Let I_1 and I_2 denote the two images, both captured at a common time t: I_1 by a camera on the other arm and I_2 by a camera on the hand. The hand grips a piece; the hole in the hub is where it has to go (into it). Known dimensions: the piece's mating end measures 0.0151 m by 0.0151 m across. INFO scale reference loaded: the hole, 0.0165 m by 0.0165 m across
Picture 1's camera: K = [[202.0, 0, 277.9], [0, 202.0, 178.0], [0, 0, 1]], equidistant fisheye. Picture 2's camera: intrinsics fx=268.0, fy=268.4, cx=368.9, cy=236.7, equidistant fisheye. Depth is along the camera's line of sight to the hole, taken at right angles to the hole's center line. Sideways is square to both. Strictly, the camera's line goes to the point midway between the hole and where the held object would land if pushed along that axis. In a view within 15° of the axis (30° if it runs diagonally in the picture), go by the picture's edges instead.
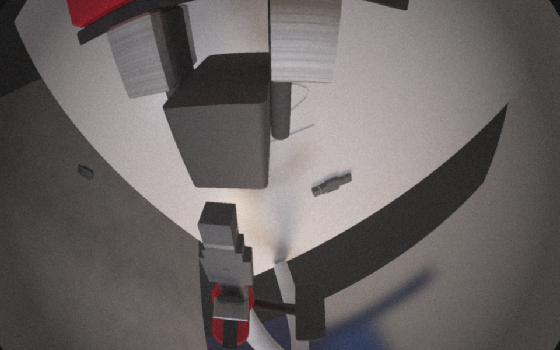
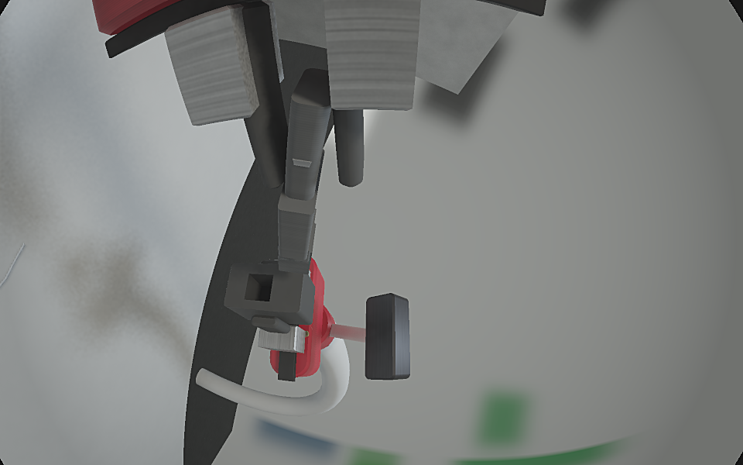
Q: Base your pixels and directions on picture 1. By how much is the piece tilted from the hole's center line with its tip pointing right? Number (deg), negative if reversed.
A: 8

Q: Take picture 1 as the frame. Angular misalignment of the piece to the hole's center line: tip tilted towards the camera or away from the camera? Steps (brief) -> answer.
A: Tip at [216, 212]
50 mm back along its center line: [229, 268]
If it were straight, that would be at [234, 249]
The difference has a component of 17.3 px towards the camera
At about 1.44 px/mm, that's 17.3 / 1.44 = 12.0 mm
Its back end leans asin(12.0 / 50) = 14° that way, so its tip points away from the camera
So: Away

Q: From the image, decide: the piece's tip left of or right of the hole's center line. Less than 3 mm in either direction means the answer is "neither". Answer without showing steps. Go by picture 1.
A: Left

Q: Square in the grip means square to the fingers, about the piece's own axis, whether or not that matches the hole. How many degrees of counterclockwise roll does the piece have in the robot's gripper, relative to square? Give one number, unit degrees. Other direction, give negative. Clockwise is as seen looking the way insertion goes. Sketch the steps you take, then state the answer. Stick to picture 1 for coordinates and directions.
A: Across its tip, its midline runs from [202, 211] to [232, 214]
Square in the fingers, that would run from [201, 211] to [232, 214]
So it's rolled about 0°
So: 0

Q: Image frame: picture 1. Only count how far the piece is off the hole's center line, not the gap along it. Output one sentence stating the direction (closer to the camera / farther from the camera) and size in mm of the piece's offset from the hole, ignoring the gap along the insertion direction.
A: The piece is 21.7 mm closer to the camera.
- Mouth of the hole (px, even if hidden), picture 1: [240, 141]
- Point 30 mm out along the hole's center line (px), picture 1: [246, 182]
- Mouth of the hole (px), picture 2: [258, 287]
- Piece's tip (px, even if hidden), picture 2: [295, 259]
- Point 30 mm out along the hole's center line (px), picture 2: [237, 266]
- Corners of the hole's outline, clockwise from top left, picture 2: [248, 273], [273, 274], [269, 301], [244, 299]
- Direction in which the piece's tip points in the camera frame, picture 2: [-0.27, 0.51, 0.82]
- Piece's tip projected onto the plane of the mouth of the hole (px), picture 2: [303, 273]
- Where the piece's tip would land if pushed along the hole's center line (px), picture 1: [206, 187]

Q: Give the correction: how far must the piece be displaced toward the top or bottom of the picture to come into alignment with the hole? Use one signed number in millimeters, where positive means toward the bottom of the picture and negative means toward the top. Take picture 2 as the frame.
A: +9.4 mm

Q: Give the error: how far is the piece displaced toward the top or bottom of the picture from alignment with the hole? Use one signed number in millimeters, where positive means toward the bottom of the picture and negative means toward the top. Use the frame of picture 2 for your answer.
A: -9.4 mm

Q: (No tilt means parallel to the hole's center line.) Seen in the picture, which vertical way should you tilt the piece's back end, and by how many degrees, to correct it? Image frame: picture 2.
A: Down, 2°
